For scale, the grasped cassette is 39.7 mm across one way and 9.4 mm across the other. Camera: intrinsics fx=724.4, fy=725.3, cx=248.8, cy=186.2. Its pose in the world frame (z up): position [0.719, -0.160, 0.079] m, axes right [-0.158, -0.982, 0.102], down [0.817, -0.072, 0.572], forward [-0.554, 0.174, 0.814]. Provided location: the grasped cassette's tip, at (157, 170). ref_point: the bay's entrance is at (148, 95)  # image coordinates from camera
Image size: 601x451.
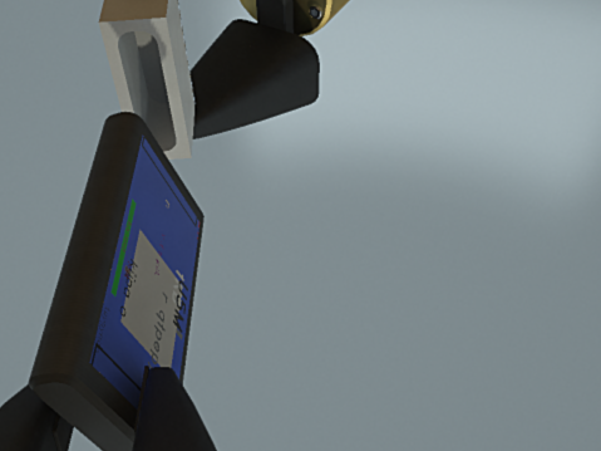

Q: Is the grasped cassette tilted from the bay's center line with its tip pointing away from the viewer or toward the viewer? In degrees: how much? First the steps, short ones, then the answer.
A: Tip at (157, 170)
50 mm back along its center line: (121, 354)
If it were straight, that would be at (137, 353)
The difference has a component of 2.5 px away from the viewer
At about 2.81 px/mm, that's 2.5 / 2.81 = 0.9 mm
Its tail end leans asin(0.9 / 50) = 1° that way, so its tip points toward the viewer
=> toward, 1°
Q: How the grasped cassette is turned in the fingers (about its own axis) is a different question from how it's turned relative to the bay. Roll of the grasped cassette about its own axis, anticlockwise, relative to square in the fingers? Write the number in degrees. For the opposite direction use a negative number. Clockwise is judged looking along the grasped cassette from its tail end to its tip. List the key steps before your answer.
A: Across its tip, its midline runs from (144, 174) to (171, 167)
Square in the fingers, that would run from (143, 170) to (172, 171)
So it's rolled about 20° anticlockwise
=> 20
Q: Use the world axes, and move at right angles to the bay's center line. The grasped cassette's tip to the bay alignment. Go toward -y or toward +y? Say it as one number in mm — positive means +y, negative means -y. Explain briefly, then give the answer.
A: Move to the right ≈ -4.5 mm, along [-0.13, -0.95, 0.28]
Move away from the viewer ≈ 0.9 mm, along [0.21, 0.25, 0.94]
y: -4.5 × -0.95 + 0.9 × 0.25 = 4.5 mm
=> 4.5
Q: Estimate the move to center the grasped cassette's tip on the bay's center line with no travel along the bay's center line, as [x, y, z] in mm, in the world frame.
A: [0.8, 4.5, -0.4]
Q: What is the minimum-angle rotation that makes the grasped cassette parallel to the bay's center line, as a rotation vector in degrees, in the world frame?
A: [-1, 0, -4]
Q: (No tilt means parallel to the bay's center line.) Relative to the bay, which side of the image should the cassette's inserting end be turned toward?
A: Left
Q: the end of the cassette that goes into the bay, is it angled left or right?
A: right
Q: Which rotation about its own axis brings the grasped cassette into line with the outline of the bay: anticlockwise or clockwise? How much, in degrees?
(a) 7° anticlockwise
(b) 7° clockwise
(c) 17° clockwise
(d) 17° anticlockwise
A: c
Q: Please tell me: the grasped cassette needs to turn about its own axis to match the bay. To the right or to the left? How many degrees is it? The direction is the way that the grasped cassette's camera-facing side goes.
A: right, 17°
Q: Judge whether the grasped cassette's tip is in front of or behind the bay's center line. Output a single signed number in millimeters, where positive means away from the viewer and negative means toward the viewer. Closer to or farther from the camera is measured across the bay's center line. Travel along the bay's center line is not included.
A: -0.9
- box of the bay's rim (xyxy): [117, 31, 176, 151]
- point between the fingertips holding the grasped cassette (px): (112, 381)
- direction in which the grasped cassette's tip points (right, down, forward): [0.05, -0.71, 0.70]
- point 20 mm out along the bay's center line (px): (142, 146)
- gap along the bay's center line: 28.8 mm
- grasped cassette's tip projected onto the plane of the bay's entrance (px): (166, 95)
